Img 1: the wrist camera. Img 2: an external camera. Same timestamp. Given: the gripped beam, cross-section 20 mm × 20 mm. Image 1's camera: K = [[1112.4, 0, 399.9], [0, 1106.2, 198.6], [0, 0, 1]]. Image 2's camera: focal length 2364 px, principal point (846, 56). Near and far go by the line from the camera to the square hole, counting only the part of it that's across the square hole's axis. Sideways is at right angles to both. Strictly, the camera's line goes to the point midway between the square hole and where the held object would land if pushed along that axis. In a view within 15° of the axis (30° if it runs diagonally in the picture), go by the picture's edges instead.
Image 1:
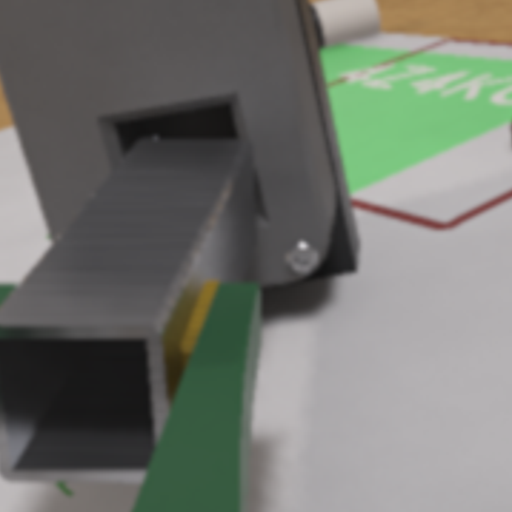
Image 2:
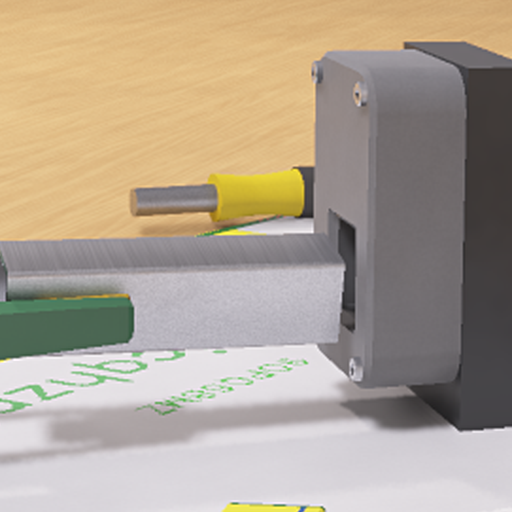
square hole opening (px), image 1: (184, 172)
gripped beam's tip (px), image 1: (197, 194)
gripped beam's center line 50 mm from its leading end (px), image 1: (125, 320)
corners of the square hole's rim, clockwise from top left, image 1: (110, 126), (228, 105), (256, 216), (142, 235)
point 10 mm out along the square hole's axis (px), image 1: (173, 192)
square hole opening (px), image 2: (341, 270)
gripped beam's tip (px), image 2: (330, 287)
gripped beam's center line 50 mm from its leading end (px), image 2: (105, 295)
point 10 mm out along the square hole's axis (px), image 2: (297, 272)
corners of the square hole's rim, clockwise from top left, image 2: (330, 217), (354, 234), (352, 324), (328, 305)
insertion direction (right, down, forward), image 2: [0.89, -0.01, 0.45]
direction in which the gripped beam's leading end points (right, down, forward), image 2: [0.89, 0.01, 0.45]
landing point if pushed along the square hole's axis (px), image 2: (343, 286)
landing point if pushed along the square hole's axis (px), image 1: (200, 188)
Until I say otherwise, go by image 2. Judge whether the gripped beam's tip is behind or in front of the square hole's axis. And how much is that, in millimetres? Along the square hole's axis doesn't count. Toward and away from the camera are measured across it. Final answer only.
in front, 1 mm
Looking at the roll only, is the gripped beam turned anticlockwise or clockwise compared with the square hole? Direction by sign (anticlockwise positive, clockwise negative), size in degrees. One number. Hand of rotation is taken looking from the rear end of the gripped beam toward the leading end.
-10
